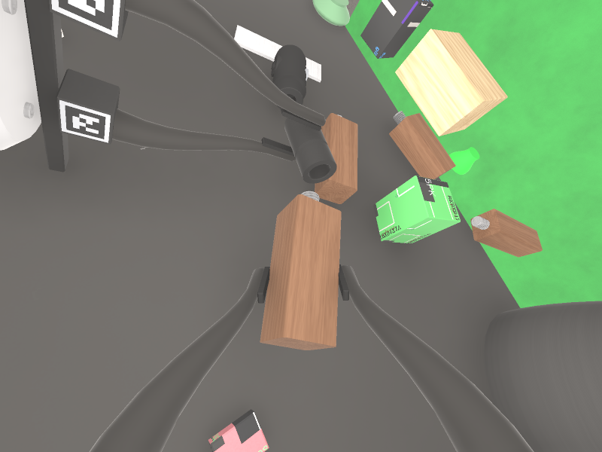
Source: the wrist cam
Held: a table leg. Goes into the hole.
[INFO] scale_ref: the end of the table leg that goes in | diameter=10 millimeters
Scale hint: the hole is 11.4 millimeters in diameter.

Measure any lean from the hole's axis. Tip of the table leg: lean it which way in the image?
Left
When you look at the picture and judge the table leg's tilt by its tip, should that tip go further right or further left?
The tip should go further left.
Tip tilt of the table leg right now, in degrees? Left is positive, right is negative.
-19°
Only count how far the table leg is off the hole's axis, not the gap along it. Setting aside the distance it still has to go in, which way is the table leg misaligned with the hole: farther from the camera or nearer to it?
Farther
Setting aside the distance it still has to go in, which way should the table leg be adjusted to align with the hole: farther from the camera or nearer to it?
Nearer
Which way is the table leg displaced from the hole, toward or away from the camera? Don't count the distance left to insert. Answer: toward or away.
away
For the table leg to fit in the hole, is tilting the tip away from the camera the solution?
No
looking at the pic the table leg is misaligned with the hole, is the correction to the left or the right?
to the right
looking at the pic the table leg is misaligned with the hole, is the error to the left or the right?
to the left
